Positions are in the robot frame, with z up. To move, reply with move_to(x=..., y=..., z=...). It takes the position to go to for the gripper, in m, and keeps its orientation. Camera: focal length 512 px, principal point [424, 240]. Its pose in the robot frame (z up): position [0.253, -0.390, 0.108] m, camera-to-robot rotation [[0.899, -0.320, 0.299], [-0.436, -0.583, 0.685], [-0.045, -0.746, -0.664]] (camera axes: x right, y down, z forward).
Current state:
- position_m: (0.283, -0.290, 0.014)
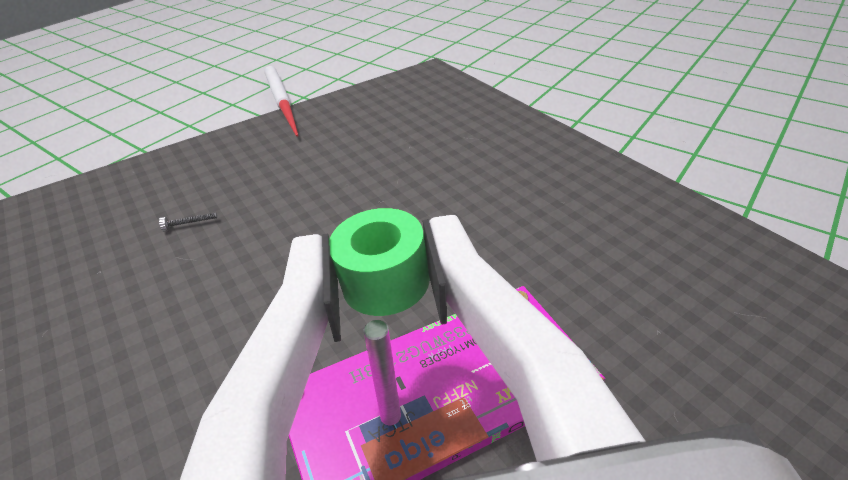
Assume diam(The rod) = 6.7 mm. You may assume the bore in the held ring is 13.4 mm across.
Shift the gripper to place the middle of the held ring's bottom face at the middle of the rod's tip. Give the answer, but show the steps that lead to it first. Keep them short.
Now at (0.283, -0.290, 0.014)
Move by (-0.008, -0.012, -0.002)
x: 0.283 - 0.008 = 0.275
y: -0.290 - 0.012 = -0.302
z: 0.014 - 0.002 = 0.012
Final answer: move_to(x=0.275, y=-0.302, z=0.012)
